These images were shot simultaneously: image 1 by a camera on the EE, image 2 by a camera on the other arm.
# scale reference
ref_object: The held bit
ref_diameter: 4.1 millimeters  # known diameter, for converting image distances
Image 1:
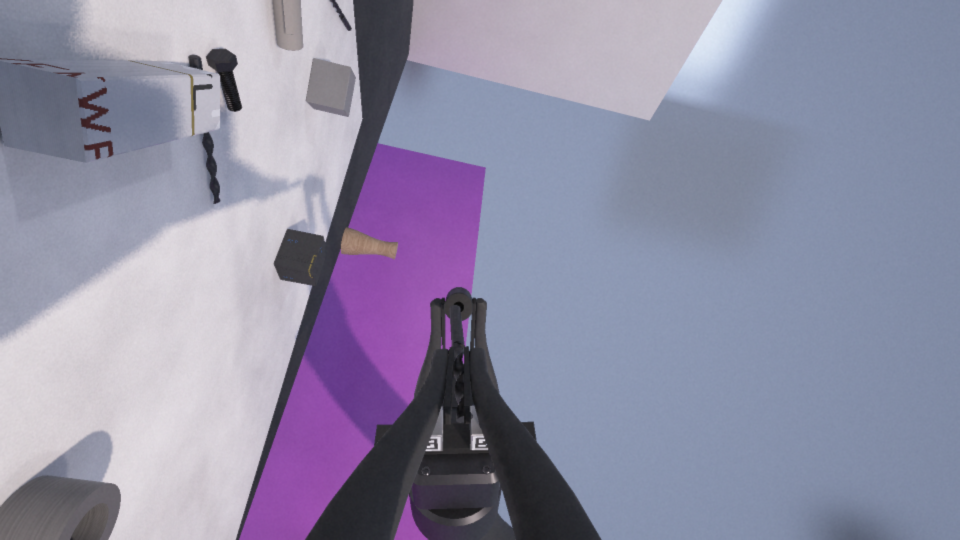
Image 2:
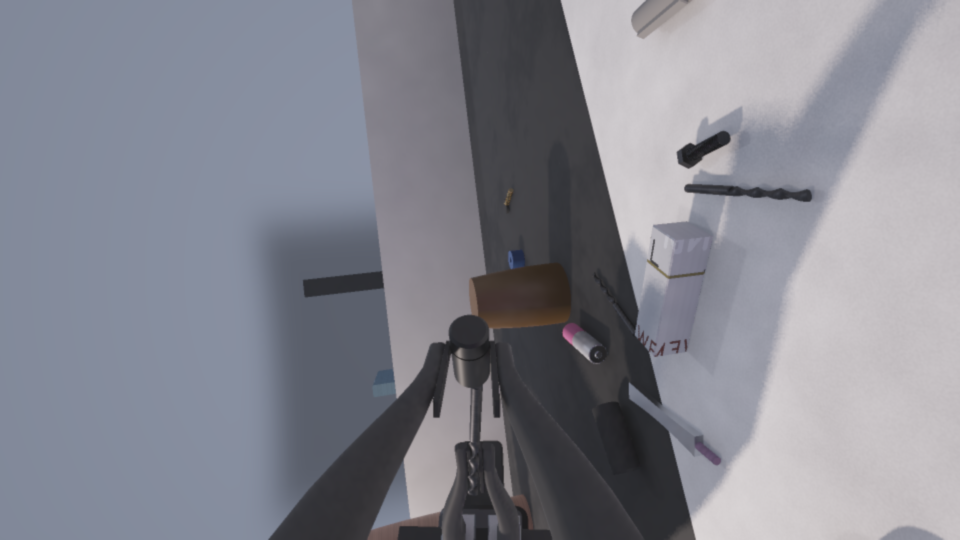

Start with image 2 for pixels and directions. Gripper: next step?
Tilt the held bit's tail end 4 deg right and 16 deg to the far side, pivoting on its leading end. Move the held bit 1 mm left. Then push it straight in.
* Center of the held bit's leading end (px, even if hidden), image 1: [454, 309]
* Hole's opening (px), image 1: [458, 307]
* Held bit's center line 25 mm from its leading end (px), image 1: [457, 342]
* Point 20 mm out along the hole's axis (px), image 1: [458, 315]
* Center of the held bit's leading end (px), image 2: [476, 384]
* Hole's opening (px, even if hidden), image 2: [472, 372]
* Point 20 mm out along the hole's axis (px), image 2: [474, 400]
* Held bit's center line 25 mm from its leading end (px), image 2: [475, 433]
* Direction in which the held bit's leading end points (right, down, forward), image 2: [0.03, -0.85, -0.53]
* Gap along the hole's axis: 9 mm
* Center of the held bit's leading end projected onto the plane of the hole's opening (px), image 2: [476, 370]
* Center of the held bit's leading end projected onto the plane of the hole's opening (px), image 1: [455, 305]
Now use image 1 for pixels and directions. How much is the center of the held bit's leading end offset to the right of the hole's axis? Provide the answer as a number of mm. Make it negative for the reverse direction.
-1
